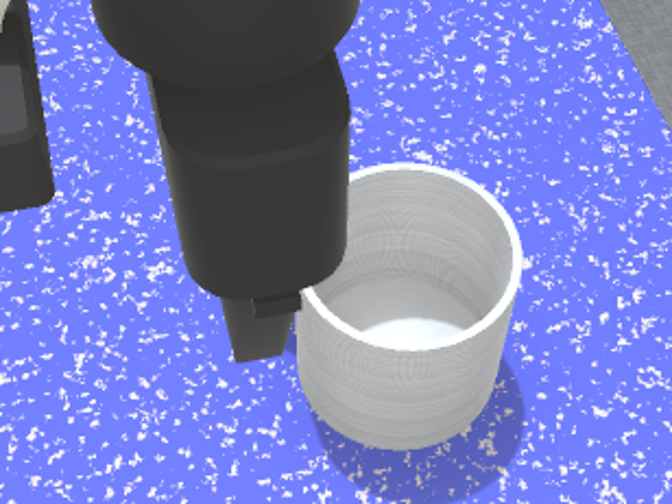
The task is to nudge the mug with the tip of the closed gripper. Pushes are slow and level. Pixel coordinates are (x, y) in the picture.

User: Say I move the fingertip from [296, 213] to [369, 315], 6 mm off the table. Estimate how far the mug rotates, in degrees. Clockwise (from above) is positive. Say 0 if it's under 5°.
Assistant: 0
